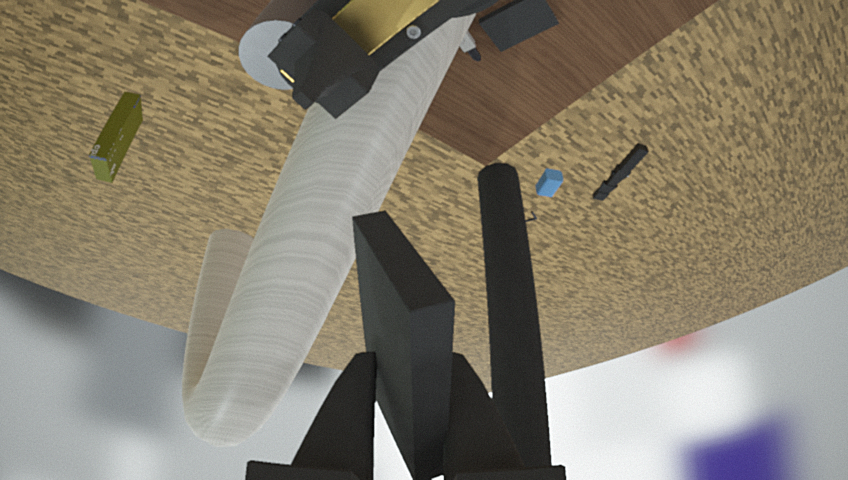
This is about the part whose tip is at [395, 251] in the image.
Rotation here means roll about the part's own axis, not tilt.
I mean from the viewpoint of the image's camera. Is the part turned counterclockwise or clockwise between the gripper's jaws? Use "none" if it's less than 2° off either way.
Counterclockwise
